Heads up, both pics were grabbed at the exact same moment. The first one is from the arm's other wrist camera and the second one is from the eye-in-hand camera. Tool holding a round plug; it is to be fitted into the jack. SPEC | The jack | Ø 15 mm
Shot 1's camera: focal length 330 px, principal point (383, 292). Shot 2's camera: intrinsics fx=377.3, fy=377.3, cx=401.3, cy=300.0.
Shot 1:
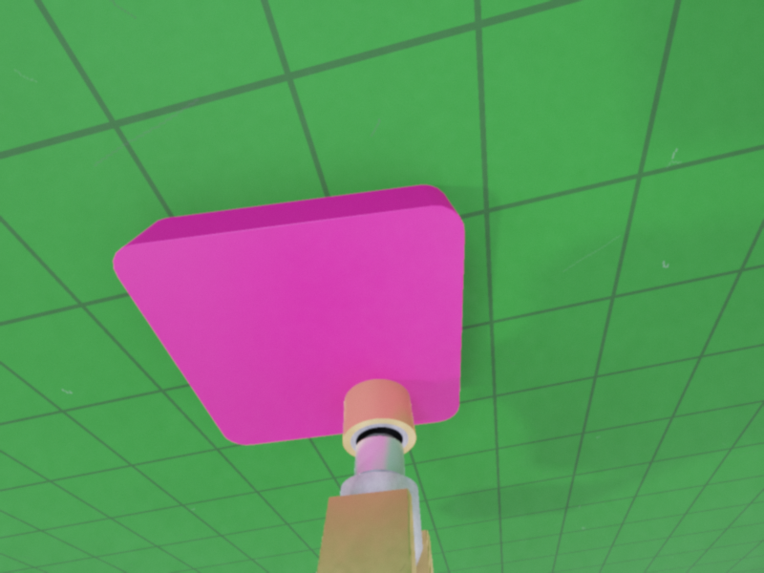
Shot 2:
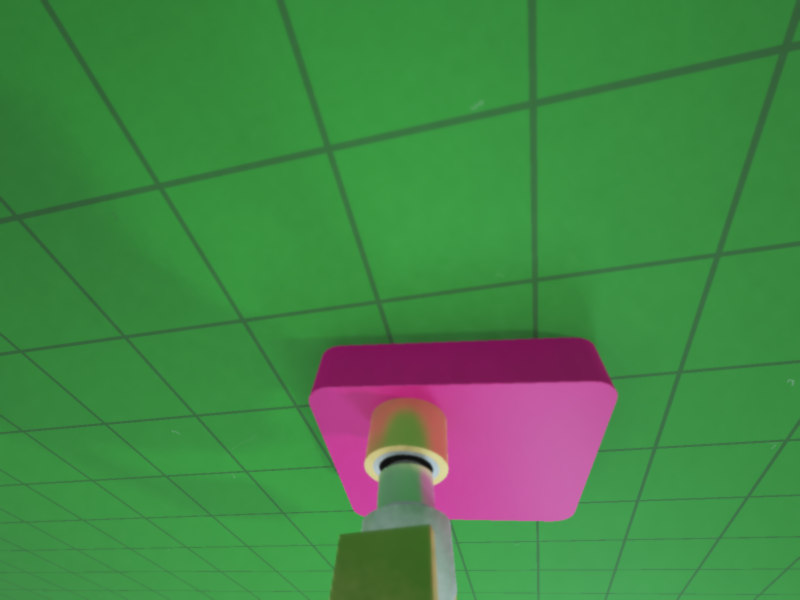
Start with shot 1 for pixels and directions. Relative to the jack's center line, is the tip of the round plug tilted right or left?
right

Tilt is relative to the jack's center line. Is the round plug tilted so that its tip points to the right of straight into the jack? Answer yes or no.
yes

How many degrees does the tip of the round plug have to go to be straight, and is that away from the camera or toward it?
2°, away from the camera

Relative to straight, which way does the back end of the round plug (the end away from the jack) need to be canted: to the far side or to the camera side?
Camera side
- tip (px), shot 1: (379, 442)
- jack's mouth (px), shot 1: (379, 440)
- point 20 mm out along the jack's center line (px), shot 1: (383, 511)
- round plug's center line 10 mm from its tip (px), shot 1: (379, 475)
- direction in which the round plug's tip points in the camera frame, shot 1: [0.00, -0.59, 0.81]
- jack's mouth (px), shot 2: (406, 468)
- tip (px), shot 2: (405, 470)
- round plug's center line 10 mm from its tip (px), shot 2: (406, 508)
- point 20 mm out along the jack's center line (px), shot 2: (401, 551)
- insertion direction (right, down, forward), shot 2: [0.06, -0.61, 0.79]
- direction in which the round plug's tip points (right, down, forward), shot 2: [0.00, -0.59, 0.81]
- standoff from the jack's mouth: 0.5 mm
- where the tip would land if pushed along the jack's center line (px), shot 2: (405, 468)
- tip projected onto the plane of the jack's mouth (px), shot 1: (379, 440)
